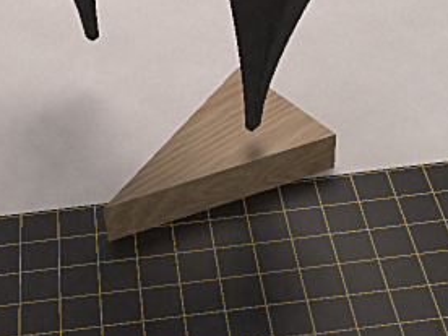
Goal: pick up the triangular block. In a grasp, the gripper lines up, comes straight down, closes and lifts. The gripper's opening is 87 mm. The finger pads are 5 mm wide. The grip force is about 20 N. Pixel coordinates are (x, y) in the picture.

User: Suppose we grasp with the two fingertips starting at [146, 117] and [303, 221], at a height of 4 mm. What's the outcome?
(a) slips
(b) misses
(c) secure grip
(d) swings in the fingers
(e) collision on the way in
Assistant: c
